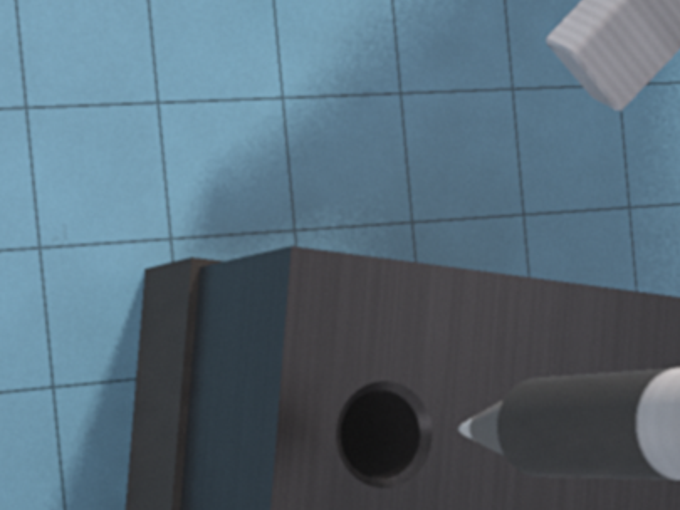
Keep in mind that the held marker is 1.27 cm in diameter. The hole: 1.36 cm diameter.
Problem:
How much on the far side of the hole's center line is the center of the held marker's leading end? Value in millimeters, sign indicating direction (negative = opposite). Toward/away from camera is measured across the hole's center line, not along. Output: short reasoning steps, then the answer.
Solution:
Leading end at [463, 429], hole at [384, 434]
Gap along the axis ≈ 22.4 mm
Pushed straight in, it lands at [388, 427]
Its miss has a component of 3.4 px to the far side
Scale that way ≈ 5.93 px/mm
Offset = 3.4 / 5.93 = 0.6 mm
Answer: 0.6
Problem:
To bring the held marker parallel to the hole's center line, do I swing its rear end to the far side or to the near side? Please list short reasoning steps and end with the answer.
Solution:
Leading end at [463, 429]
30 mm back along its center line: [597, 426]
If it were straight, that would be at [588, 431]
The difference has a component of 9.4 px to the far side
At about 7.02 px/mm, that's 9.4 / 7.02 = 1.3 mm
Its rear end leans asin(1.3 / 30) = 2° that way, so its leading end points to the near side
Answer: Near side
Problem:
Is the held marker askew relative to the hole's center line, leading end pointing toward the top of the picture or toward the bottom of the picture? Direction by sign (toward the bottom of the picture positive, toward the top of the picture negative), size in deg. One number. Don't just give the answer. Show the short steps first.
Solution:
Leading end at [463, 429]
30 mm back along its center line: [597, 426]
If it were straight, that would be at [588, 431]
The difference has a component of 5.7 px toward the top of the picture
At about 8.22 px/mm, that's 5.7 / 8.22 = 0.7 mm
Its rear end leans asin(0.7 / 30) = 1° that way, so its leading end points toward the bottom of the picture
Answer: 1
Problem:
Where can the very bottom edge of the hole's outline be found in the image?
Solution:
[383, 479]
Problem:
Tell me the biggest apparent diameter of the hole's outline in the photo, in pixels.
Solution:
90 px
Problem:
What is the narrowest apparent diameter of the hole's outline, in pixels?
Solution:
80 px
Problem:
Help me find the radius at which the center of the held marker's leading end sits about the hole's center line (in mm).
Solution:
1.2 mm
